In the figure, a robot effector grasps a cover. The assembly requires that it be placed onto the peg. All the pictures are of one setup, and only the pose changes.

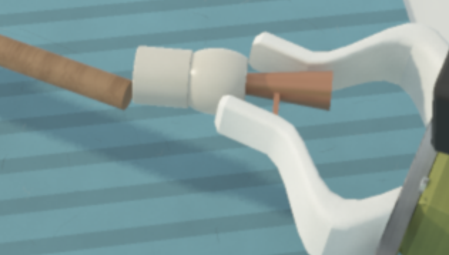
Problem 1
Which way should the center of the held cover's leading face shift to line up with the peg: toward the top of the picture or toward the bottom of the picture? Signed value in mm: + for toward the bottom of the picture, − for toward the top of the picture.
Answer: 6.7
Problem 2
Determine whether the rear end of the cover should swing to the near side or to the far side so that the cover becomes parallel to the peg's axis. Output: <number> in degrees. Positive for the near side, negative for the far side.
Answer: 11
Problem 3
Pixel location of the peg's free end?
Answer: (128, 95)
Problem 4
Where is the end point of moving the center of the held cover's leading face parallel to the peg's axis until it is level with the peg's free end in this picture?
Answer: (128, 72)

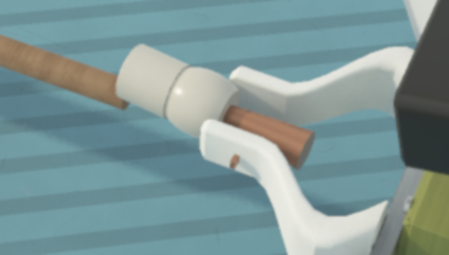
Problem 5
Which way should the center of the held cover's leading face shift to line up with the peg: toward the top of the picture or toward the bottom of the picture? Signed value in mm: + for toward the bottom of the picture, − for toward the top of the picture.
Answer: 7.4
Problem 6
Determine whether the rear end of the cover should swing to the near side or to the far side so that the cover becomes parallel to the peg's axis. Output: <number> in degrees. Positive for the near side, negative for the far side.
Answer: -1
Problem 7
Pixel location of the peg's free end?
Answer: (128, 95)
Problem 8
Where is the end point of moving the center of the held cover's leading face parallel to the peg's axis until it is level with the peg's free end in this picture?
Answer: (126, 69)

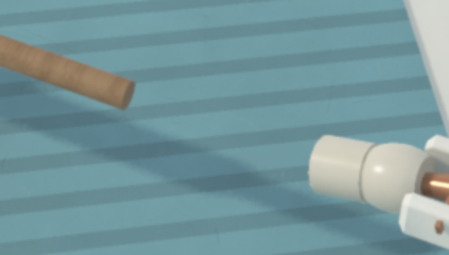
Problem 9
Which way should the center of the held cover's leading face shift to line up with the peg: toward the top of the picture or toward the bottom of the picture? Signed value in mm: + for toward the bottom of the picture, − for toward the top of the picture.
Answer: -0.1
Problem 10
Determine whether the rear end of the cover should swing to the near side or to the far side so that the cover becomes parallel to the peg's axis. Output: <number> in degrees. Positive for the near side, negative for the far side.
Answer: -17
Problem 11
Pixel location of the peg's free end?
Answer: (128, 95)
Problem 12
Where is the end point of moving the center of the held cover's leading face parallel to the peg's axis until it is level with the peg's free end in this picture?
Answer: (128, 95)

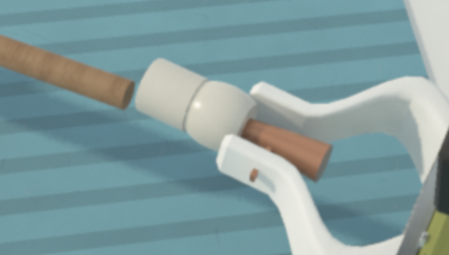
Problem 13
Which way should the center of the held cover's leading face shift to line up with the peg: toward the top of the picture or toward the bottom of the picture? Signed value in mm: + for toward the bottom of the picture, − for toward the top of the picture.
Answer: 5.4
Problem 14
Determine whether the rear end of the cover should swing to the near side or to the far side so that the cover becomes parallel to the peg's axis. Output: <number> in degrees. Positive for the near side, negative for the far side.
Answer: 0
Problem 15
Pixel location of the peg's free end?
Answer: (128, 95)
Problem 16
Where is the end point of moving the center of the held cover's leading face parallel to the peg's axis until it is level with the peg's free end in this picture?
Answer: (130, 77)

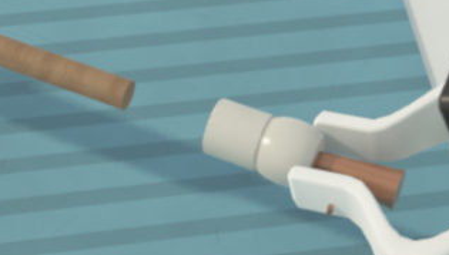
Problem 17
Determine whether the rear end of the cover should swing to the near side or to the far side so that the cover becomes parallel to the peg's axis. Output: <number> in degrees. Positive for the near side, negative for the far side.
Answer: 0
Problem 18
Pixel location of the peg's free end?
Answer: (128, 95)
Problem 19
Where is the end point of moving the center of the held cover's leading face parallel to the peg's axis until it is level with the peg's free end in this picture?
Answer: (128, 95)

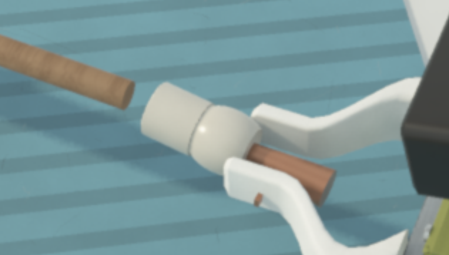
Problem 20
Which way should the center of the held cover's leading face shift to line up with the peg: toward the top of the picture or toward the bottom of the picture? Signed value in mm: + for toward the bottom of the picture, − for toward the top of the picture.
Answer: -0.9
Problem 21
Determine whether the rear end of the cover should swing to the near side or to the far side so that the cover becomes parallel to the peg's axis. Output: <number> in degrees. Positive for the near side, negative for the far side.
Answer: 0
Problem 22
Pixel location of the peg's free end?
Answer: (128, 95)
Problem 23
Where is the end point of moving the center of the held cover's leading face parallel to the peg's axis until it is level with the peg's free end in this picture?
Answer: (128, 98)

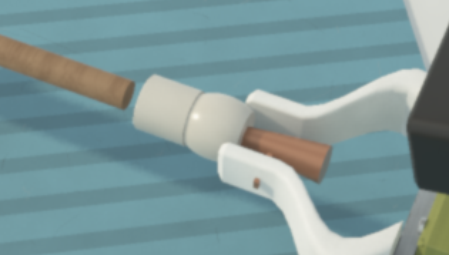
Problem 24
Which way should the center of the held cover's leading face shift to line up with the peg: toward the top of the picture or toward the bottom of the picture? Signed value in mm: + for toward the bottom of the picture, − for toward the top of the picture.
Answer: 0.0
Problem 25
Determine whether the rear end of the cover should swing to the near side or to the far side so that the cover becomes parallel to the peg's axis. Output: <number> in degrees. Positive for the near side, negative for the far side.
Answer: 0
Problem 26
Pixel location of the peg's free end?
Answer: (128, 95)
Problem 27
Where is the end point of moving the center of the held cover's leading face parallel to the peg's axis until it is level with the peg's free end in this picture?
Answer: (128, 95)
